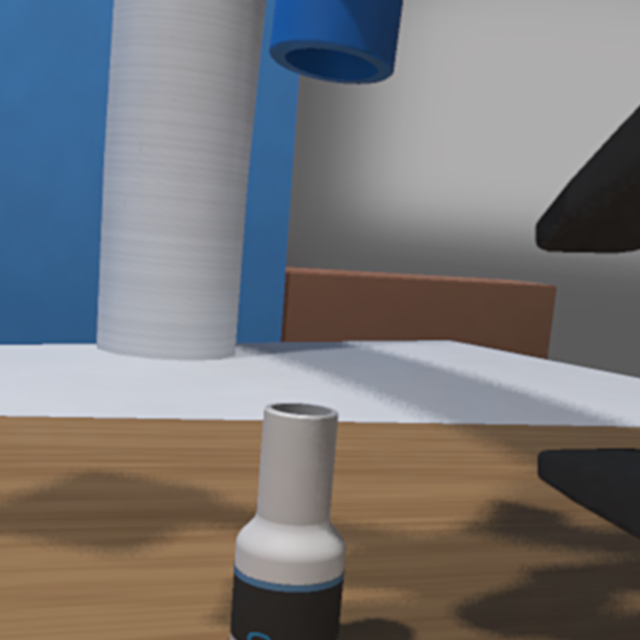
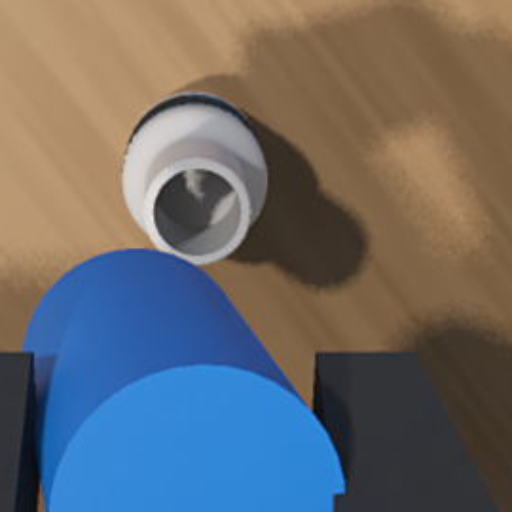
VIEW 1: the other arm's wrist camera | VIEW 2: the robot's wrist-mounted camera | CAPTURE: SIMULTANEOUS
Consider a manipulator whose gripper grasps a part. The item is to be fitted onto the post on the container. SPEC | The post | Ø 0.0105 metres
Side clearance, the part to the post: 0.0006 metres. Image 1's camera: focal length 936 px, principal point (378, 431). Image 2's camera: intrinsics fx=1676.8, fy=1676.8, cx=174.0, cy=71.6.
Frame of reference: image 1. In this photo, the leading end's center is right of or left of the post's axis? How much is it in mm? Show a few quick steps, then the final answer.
Leading end at (331, 64), post at (301, 409)
Gap along the axis ≈ 45.1 mm
Pushed straight on, it lands at (304, 417)
Its miss has a component of 3.4 px right
Scale that way ≈ 7.29 px/mm
Offset = 3.4 / 7.29 = 0.5 mm
Final answer: right, 0.5 mm

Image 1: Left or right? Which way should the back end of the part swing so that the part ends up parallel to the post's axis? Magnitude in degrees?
left, 3 degrees

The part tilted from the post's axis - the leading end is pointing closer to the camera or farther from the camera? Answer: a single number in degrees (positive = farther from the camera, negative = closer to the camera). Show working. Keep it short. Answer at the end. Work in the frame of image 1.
If it were straight, the part would be seen about 99° from end-on
It's seen about 107° from end-on
Its back end leans 107 - 99 = 8° farther from the camera, so its leading end points closer to the camera
Final answer: -8

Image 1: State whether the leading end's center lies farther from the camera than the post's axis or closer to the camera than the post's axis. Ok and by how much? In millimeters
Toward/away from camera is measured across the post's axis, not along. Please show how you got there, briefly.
Leading end at (331, 64), post at (301, 409)
Gap along the axis ≈ 45.1 mm
Pushed straight on, it lands at (304, 417)
Its miss has a component of 7.7 px closer to the camera
Scale that way ≈ 1.4 px/mm
Offset = 7.7 / 1.4 = 5.5 mm
Final answer: closer, 5.5 mm

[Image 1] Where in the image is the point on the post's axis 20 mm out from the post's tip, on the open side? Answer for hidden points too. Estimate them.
(312, 265)

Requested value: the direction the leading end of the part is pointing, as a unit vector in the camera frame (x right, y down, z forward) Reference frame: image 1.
[-0.13, 0.99, 0.07]

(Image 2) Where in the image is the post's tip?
(197, 212)

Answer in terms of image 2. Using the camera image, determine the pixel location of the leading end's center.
(133, 357)

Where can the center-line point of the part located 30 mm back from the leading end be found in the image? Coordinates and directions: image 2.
(196, 506)

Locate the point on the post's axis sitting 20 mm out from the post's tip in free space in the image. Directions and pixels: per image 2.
(199, 253)

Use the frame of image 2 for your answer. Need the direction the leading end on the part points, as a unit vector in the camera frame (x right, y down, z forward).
[-0.14, -0.10, 0.99]

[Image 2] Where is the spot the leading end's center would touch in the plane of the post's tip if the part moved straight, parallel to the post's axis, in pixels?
(145, 236)

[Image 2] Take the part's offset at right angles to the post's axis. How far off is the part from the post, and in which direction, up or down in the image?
2.4 mm down

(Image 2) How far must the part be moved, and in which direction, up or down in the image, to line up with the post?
2.4 mm up
